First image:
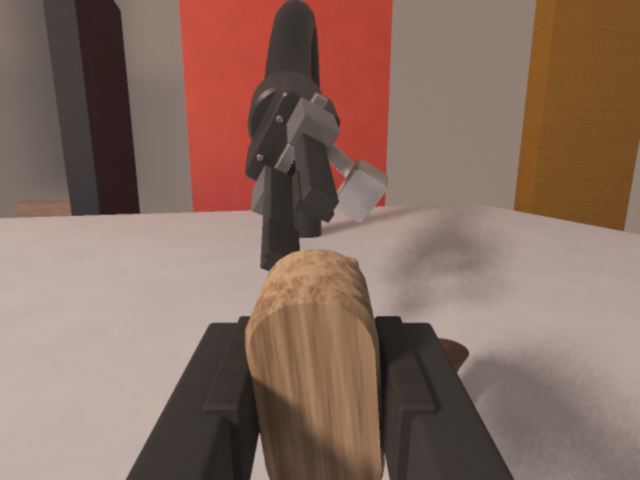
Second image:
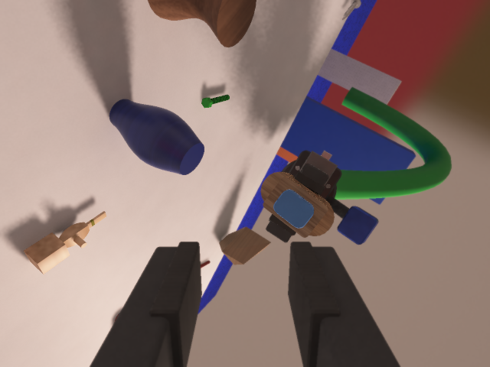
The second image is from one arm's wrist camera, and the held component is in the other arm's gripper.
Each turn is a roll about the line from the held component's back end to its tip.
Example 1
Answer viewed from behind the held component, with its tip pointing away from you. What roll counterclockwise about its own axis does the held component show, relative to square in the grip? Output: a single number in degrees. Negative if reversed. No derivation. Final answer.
5.1
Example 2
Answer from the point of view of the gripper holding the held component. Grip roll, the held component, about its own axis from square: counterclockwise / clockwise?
Counterclockwise
